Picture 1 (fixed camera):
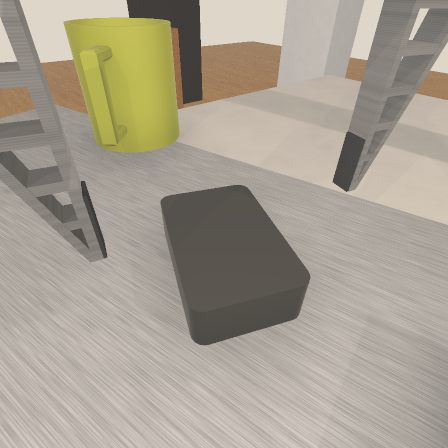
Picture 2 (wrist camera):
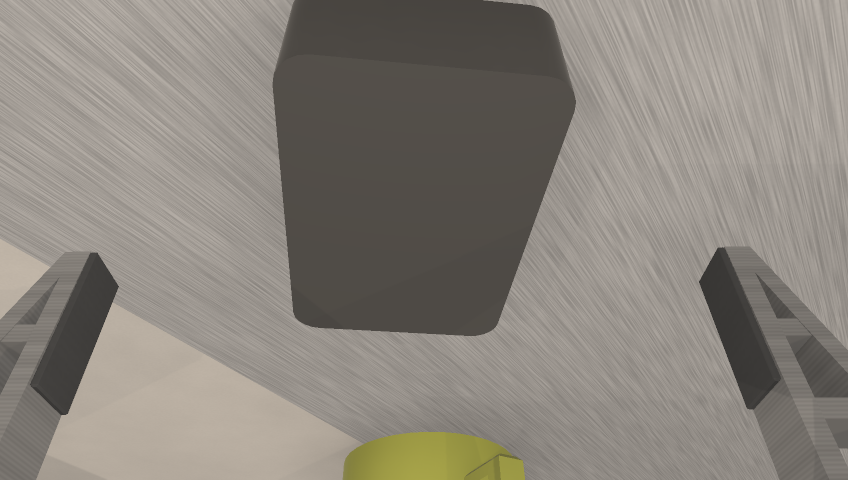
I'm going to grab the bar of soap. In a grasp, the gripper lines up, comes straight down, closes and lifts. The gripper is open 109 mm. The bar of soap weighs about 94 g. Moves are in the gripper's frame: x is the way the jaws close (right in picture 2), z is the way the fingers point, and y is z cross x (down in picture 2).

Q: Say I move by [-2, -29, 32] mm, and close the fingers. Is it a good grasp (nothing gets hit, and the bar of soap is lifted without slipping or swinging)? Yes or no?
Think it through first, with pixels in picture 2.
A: Open fingertips: [95, 33] and [697, 29]
Their height above the table: 17 mm
Way in: clear.
The fingers overlap it by 9 mm from their tips.
They only catch its edge, so the first finger pushes it aside.
Answer: No
